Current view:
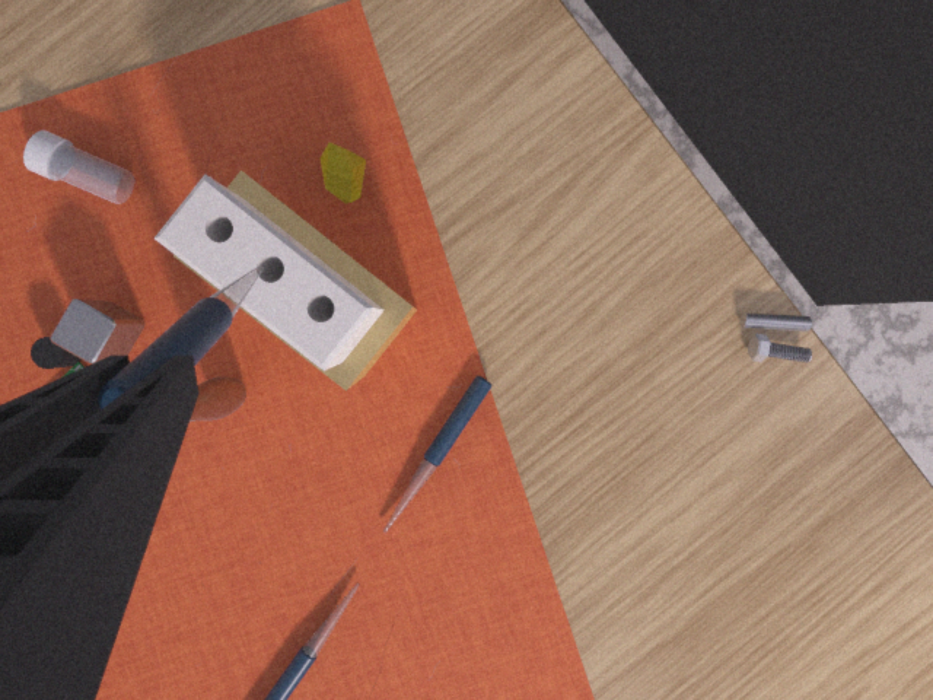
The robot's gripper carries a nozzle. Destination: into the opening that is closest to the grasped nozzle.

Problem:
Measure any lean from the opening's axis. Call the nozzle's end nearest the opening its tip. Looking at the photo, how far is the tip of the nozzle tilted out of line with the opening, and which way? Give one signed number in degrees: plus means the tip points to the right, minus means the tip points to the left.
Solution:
2°
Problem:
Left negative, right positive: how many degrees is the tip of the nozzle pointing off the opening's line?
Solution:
2°
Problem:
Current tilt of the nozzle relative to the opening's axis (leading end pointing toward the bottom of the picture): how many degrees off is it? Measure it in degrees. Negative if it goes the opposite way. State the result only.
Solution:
-20
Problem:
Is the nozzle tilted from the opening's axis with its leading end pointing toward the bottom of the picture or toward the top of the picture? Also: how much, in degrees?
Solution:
up, 20°
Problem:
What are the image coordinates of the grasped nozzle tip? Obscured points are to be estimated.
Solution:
[260, 267]
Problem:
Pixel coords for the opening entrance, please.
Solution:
[270, 268]
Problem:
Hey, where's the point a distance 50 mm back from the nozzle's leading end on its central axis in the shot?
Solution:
[204, 324]
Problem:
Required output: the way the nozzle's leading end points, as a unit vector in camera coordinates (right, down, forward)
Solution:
[0.00, -0.38, 0.93]
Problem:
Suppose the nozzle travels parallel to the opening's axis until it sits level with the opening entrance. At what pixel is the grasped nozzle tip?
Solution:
[271, 270]
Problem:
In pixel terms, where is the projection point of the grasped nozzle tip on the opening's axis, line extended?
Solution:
[260, 265]
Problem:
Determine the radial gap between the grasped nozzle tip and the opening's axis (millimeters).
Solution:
1 mm
